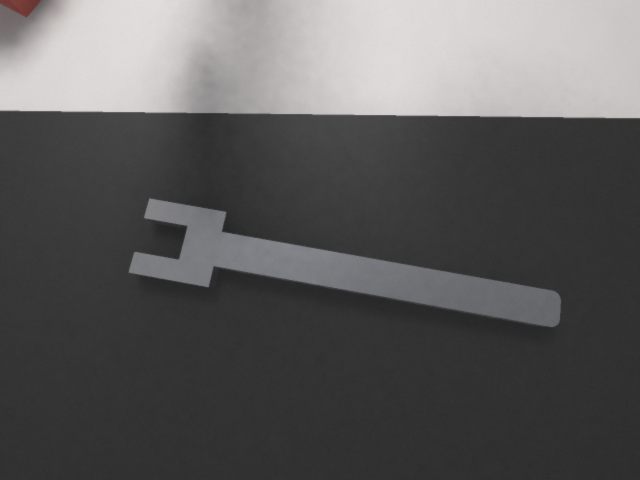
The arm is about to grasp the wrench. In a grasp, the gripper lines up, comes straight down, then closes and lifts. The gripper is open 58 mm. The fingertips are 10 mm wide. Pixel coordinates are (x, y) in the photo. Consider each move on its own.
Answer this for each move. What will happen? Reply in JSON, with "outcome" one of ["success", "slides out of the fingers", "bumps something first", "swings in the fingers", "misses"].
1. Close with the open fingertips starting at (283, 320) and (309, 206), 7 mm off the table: {"outcome": "success"}
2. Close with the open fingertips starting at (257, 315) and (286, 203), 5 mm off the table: {"outcome": "success"}
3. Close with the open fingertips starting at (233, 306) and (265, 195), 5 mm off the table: {"outcome": "success"}
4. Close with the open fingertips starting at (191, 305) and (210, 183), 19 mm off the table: {"outcome": "misses"}
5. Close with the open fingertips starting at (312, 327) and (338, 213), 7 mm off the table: {"outcome": "success"}
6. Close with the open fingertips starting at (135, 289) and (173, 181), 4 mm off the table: {"outcome": "swings in the fingers"}
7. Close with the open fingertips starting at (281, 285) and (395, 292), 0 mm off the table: {"outcome": "bumps something first"}
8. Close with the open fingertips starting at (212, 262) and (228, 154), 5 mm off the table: {"outcome": "bumps something first"}
